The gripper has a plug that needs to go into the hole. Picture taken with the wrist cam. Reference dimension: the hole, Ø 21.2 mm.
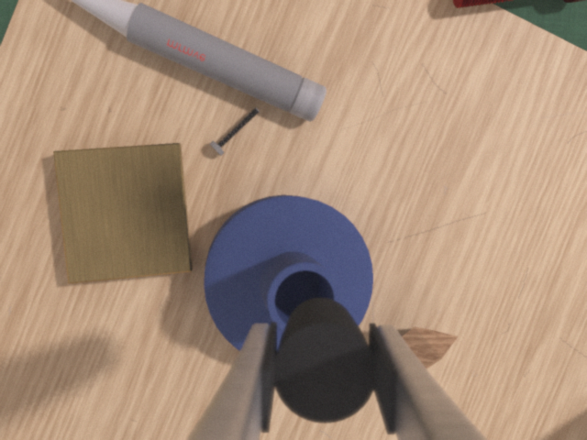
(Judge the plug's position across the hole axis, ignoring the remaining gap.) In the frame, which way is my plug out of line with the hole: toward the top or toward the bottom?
top
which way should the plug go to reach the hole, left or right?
right
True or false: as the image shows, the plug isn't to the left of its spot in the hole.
False
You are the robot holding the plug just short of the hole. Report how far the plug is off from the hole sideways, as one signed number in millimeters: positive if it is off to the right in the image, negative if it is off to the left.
-3.4 mm
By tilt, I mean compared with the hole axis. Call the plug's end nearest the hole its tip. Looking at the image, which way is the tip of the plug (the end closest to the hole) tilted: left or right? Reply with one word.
right
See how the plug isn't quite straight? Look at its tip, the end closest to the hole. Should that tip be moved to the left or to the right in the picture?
Left
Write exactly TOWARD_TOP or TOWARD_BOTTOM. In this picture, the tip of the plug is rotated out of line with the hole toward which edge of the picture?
TOWARD_TOP
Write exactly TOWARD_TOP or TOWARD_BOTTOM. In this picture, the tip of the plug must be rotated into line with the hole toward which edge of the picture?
TOWARD_BOTTOM
